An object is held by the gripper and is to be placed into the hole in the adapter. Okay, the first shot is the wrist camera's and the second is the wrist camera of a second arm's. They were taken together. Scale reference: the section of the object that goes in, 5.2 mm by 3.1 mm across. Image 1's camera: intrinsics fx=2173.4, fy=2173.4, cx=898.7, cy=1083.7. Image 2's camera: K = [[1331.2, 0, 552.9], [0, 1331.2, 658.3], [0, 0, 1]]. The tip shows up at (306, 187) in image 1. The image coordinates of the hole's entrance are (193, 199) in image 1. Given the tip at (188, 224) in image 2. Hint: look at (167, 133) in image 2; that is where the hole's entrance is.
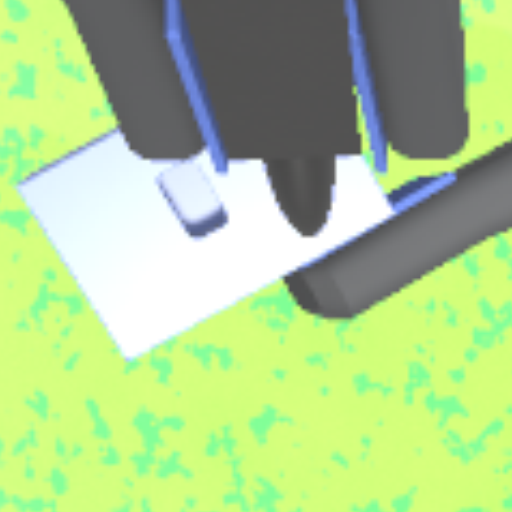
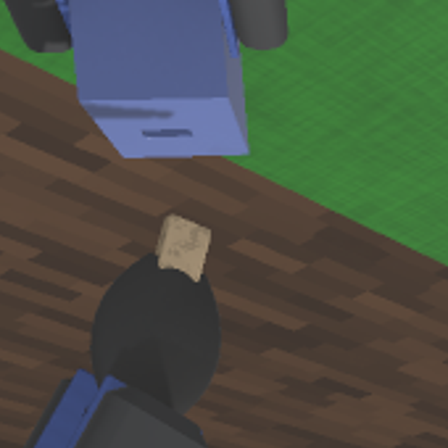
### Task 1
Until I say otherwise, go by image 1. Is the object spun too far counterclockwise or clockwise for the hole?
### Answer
Clockwise
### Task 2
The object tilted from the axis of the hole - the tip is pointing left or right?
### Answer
right
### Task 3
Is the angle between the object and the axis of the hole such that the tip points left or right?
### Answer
right
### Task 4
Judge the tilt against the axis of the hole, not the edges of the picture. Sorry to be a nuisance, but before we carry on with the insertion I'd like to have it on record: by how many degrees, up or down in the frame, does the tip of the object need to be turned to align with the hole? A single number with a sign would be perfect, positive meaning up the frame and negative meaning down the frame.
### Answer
+20°
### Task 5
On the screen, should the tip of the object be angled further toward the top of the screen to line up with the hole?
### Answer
Yes
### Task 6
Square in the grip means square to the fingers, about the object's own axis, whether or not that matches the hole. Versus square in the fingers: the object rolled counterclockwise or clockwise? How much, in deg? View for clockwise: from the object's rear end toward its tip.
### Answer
4° counterclockwise
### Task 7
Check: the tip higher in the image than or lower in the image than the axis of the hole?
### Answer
higher
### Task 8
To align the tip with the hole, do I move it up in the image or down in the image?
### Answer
down
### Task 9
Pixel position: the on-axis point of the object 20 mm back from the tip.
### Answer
(290, 107)
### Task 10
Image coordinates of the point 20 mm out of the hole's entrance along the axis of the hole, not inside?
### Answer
(192, 216)
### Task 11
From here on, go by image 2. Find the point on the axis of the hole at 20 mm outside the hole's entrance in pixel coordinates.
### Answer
(182, 298)
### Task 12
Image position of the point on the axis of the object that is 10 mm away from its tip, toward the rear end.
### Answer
(167, 304)
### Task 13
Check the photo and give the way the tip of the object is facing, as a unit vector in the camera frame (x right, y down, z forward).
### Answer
[0.26, -0.97, -0.01]
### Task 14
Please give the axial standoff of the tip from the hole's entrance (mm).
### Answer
13
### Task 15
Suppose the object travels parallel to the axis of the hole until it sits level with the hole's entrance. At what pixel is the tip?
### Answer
(178, 114)
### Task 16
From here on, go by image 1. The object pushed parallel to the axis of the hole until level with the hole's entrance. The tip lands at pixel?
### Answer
(300, 178)
